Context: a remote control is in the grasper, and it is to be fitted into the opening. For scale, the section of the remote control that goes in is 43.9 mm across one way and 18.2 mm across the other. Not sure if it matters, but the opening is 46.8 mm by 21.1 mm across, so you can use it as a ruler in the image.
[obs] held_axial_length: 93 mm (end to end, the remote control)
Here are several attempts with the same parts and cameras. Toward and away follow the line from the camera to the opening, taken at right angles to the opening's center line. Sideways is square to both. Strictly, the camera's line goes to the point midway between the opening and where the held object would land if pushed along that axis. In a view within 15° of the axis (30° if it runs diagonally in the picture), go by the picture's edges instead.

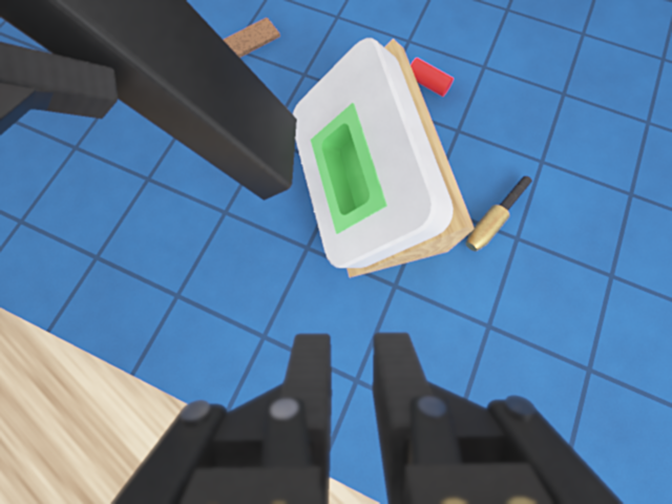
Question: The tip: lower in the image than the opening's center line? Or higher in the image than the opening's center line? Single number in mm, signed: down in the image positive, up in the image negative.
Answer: 4
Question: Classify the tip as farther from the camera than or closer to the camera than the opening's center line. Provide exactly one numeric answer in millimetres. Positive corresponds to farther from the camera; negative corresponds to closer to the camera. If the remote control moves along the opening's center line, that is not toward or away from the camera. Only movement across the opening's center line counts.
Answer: 10
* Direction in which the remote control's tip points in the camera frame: [0.54, 0.38, 0.75]

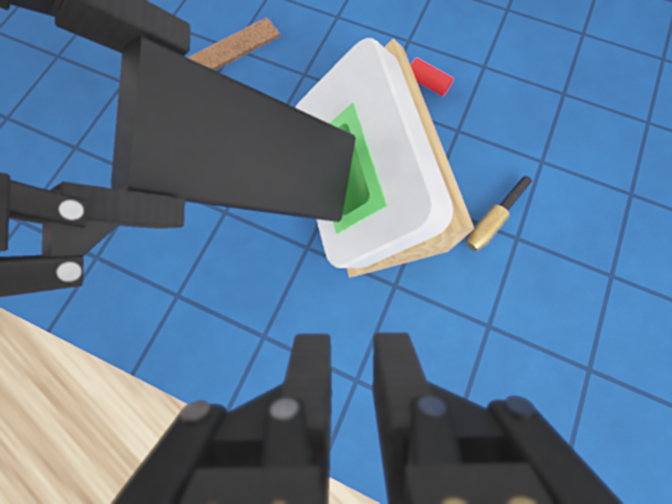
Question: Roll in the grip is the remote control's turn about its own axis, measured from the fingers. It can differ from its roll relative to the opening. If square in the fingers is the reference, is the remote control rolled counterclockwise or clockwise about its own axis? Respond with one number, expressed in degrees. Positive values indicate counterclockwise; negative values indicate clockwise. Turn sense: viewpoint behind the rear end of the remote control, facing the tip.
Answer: -11
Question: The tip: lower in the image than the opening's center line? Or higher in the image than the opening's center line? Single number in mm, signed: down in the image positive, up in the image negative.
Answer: 6
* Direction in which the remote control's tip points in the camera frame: [0.66, 0.02, 0.75]

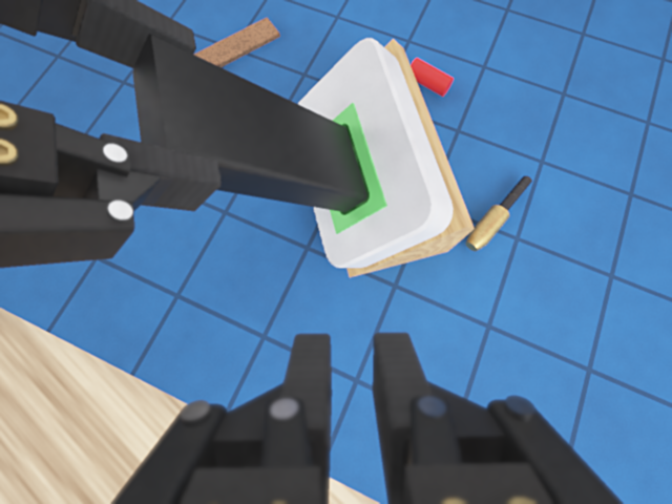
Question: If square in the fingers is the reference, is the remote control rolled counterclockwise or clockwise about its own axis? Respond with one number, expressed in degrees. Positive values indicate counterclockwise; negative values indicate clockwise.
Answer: 0
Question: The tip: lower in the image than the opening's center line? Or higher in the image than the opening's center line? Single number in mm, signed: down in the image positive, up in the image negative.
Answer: 0
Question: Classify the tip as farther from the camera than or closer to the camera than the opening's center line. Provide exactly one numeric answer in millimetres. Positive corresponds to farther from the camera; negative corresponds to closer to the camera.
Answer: 0
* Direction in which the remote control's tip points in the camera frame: [0.66, 0.02, 0.75]

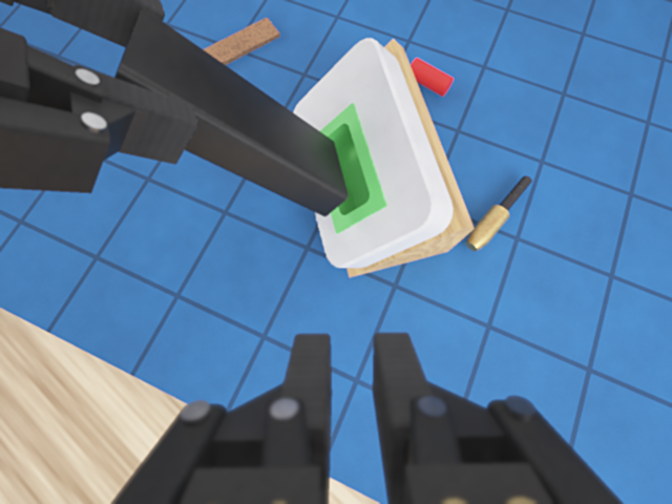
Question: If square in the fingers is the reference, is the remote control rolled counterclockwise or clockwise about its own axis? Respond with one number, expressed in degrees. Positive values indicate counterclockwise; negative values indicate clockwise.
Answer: 0
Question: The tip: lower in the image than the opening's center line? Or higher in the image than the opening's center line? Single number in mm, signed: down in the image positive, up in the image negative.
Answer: 6
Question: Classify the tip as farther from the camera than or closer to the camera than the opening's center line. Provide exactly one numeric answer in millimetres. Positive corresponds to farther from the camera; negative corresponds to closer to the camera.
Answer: 2
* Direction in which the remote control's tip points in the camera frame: [0.70, 0.28, 0.65]

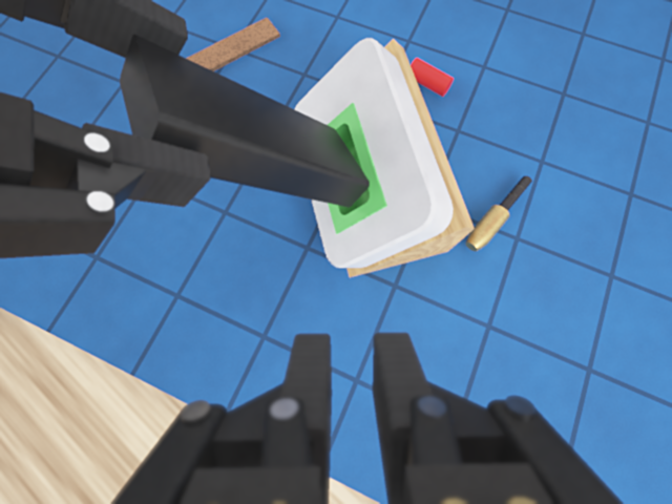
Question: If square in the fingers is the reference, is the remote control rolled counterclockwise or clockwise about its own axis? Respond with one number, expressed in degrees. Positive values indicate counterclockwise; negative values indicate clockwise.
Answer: 16
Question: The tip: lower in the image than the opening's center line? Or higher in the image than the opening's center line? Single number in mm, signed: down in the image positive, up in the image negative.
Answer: -1
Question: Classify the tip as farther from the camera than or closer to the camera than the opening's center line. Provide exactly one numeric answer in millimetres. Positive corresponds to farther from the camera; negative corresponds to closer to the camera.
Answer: 0
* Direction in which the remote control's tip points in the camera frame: [0.66, 0.04, 0.75]

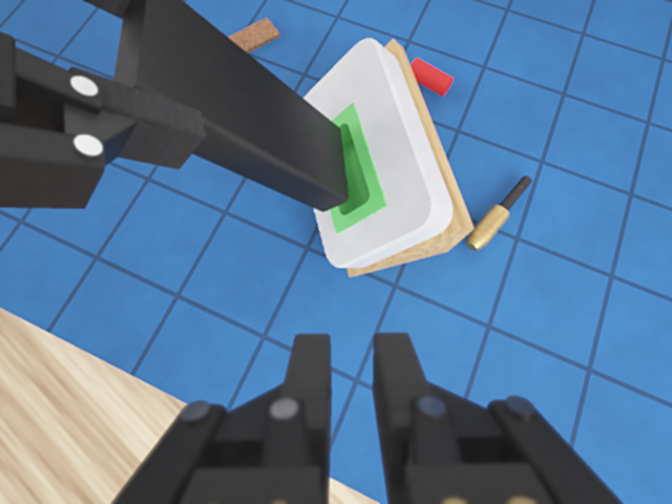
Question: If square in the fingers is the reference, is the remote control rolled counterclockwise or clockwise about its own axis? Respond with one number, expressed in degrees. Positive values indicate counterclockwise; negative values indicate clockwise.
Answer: -6
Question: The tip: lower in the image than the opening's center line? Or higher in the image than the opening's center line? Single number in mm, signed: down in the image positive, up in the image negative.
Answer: 2
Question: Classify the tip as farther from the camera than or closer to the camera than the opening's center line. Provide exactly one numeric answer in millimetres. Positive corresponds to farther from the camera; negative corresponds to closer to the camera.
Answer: 1
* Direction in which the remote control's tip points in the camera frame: [0.60, 0.20, 0.78]

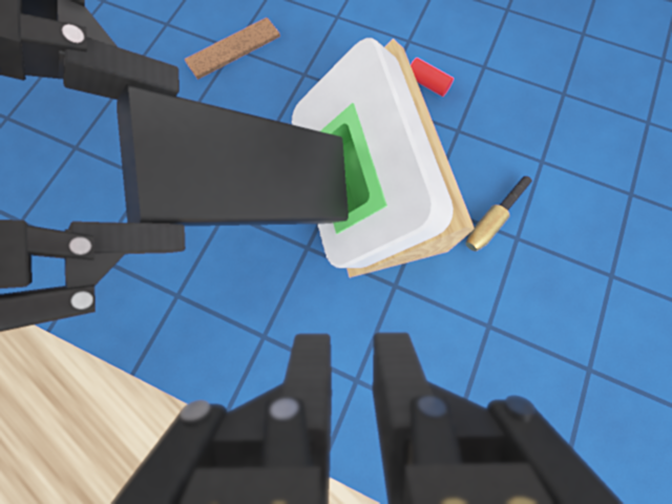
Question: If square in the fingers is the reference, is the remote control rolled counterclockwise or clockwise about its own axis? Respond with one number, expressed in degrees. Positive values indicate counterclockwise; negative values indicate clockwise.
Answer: 0
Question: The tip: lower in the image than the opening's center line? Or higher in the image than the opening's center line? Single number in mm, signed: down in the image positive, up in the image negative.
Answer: 7
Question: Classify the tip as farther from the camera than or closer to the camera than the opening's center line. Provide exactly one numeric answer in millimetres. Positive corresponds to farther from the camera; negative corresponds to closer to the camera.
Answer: 2
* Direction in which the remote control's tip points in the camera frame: [0.71, -0.07, 0.70]

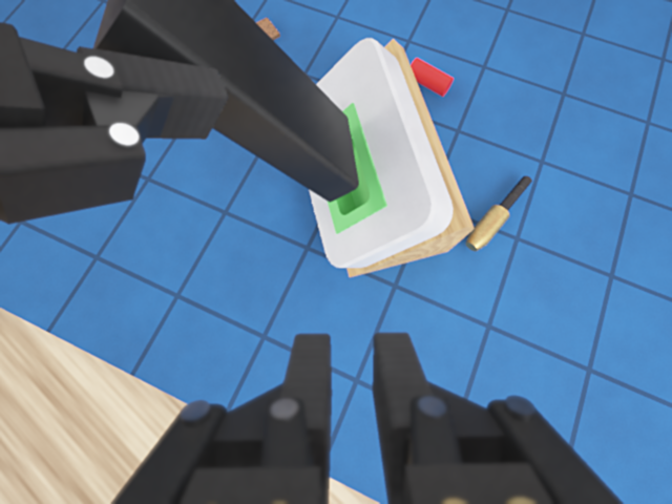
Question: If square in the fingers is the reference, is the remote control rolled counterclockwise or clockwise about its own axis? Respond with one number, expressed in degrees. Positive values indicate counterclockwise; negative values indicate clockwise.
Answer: -4
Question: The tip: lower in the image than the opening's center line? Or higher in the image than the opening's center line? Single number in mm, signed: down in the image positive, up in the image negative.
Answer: -4
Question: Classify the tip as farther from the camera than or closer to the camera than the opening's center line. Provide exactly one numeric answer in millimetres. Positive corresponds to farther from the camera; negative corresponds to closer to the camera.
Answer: -8
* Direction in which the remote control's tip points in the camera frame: [0.59, 0.27, 0.76]
